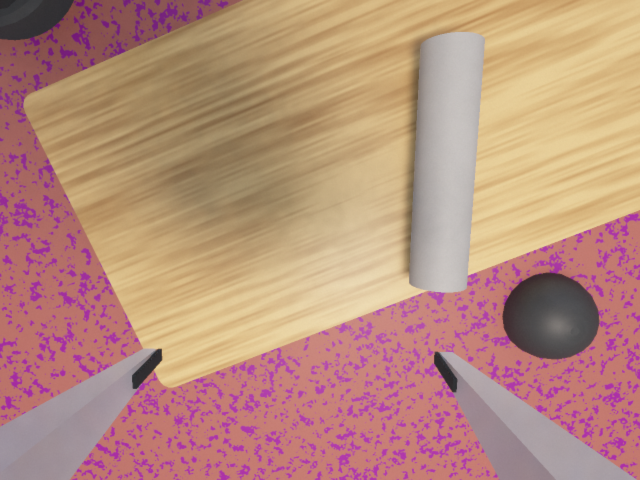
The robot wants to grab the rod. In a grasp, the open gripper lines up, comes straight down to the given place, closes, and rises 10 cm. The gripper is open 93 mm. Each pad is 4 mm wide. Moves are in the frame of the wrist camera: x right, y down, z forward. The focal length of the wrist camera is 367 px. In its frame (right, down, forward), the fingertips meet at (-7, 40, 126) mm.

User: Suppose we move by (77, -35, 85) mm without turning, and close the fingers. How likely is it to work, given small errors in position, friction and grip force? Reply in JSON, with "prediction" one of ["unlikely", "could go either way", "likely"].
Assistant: {"prediction": "unlikely"}

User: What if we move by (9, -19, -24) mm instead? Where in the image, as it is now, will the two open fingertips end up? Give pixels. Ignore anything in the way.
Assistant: (156, 310) and (491, 314)

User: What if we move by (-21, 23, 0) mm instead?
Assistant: (101, 421) and (373, 424)

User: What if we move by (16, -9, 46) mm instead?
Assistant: (239, 305) and (437, 307)

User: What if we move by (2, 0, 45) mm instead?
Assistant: (208, 323) and (408, 326)

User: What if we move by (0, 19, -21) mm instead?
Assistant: (131, 444) and (456, 448)

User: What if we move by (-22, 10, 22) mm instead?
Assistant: (131, 361) and (362, 363)
